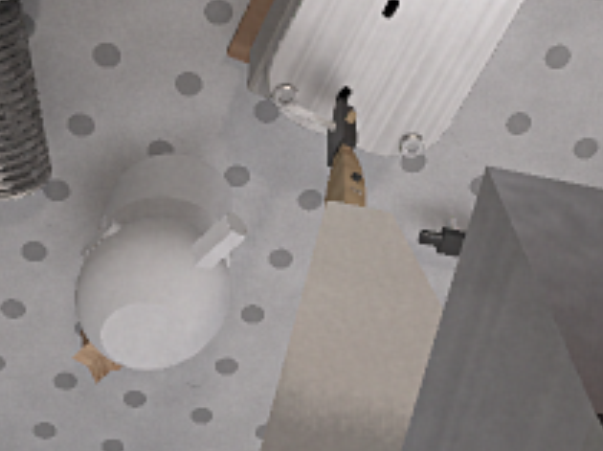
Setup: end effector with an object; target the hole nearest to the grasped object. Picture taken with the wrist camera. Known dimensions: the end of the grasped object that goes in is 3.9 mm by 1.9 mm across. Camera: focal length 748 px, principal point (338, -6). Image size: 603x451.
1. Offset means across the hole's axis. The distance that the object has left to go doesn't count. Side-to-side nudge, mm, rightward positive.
1 mm
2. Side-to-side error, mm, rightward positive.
-1 mm
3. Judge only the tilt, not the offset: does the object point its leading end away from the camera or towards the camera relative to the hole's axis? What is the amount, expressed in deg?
away, 7°
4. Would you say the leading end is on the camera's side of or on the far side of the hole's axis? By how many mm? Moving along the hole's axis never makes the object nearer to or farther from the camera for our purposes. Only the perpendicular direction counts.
far side, 1 mm
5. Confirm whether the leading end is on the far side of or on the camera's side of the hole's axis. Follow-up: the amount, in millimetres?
far side, 1 mm
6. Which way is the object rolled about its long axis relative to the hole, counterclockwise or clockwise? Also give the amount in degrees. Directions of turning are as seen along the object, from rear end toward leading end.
Unclear from this view: somewhere between 35° clockwise and 4° counterclockwise. I'd look again from closer, or from another side.
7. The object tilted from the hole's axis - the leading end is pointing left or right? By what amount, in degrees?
right, 2°
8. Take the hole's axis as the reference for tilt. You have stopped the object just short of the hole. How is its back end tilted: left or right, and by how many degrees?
Left, 2°
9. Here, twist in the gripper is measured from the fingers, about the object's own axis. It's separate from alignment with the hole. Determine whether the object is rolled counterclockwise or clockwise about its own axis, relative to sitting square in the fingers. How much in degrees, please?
Hard to tell from this view: probably between 45° clockwise and 6° clockwise. I'd look again from closer, or from another side.
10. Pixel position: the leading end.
(340, 106)
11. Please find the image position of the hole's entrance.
(343, 96)
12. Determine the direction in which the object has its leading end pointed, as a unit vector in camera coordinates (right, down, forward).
[-0.02, -0.25, 0.97]
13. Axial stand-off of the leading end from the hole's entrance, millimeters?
3 mm
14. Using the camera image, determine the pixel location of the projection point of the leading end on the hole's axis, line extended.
(344, 103)
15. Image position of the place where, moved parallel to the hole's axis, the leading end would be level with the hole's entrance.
(339, 99)
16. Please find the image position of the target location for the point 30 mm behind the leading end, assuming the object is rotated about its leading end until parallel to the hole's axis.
(353, 202)
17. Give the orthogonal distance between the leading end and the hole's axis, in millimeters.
1 mm
